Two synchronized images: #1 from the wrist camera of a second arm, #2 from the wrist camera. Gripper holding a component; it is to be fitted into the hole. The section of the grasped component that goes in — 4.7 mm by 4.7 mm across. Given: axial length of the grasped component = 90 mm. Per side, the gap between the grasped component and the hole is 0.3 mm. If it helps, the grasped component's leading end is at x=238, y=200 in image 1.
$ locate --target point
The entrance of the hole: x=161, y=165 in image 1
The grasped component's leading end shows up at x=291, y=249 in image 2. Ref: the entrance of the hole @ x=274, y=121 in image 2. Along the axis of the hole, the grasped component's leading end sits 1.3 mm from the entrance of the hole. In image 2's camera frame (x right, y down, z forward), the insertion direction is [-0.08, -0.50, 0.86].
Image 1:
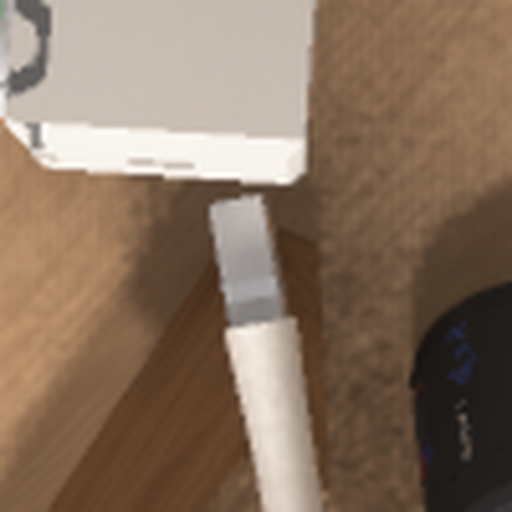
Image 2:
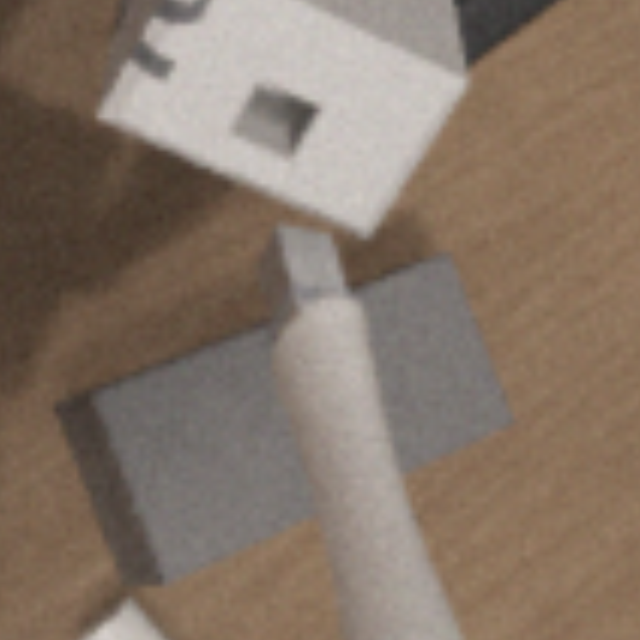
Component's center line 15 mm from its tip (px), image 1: x=268, y=367
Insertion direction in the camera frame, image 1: [0.07, -0.98, 0.19]
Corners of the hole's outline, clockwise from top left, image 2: x=260, y=80, x=321, y=109, x=289, y=162, x=228, y=134
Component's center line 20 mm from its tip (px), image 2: x=341, y=431
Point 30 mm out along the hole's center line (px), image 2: x=272, y=335
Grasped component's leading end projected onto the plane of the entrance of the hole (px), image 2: x=291, y=240
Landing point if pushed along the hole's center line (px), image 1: x=239, y=186
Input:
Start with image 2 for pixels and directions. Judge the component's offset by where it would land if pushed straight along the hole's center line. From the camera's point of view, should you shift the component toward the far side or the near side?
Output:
The near side
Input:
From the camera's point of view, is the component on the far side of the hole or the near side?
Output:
The far side
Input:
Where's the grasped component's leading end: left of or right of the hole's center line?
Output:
Right
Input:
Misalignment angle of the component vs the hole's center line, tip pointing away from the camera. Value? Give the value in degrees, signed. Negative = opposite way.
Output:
-11
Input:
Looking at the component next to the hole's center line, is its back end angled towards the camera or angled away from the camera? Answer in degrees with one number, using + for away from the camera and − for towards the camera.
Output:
11
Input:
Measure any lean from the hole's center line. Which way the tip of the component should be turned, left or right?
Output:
It should be turned to the right.
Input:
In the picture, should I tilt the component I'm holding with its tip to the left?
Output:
No
